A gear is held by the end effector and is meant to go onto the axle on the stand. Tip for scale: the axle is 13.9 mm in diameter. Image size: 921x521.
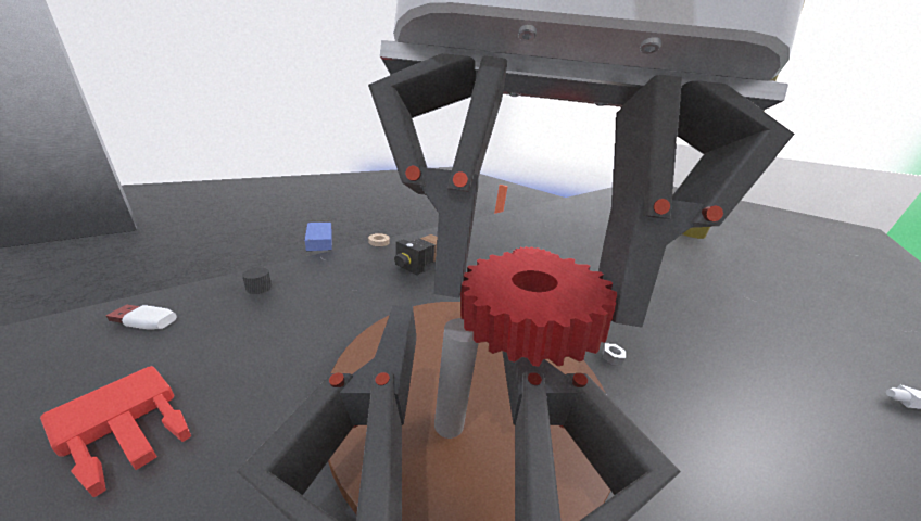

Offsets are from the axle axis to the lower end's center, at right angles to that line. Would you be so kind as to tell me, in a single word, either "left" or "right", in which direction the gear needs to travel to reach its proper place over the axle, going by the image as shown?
left
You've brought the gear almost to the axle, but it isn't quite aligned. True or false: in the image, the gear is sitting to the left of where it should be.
False
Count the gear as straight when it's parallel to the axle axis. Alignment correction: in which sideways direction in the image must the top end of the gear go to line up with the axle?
Right
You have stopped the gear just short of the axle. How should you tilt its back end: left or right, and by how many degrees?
Right, 7°
